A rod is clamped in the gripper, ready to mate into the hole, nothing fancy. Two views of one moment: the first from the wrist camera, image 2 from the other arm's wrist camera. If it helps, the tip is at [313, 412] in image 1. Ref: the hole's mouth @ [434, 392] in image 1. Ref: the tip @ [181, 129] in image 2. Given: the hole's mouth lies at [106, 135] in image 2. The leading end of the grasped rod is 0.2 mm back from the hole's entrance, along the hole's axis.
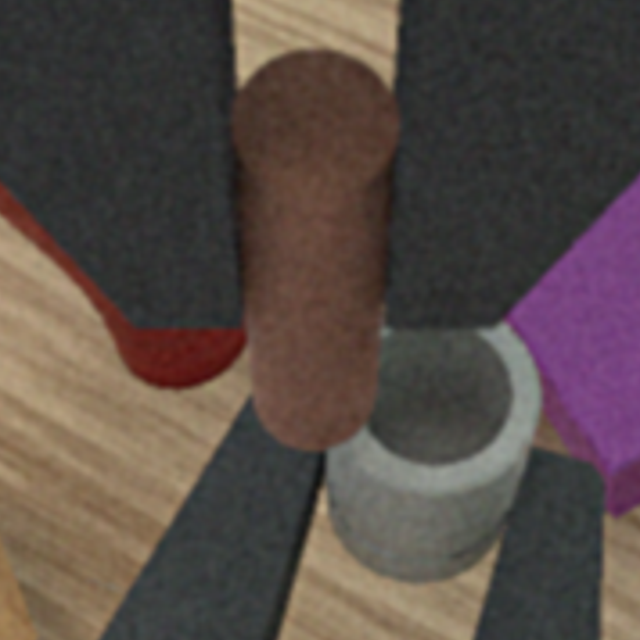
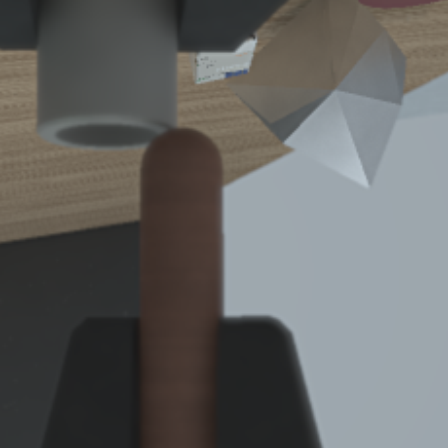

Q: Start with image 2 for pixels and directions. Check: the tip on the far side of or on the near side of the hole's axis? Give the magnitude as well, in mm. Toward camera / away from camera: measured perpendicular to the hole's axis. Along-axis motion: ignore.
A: 3.9 mm to the near side
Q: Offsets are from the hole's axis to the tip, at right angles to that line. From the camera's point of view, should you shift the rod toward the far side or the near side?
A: The far side
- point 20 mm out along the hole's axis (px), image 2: [106, 310]
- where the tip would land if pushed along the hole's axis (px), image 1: [313, 413]
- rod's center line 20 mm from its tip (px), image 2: [182, 309]
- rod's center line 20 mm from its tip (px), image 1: [314, 291]
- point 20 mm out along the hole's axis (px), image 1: [454, 268]
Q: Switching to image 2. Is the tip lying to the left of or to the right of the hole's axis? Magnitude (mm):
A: 8.4 mm right
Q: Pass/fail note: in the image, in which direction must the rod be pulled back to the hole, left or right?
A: Left
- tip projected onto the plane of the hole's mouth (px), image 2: [181, 127]
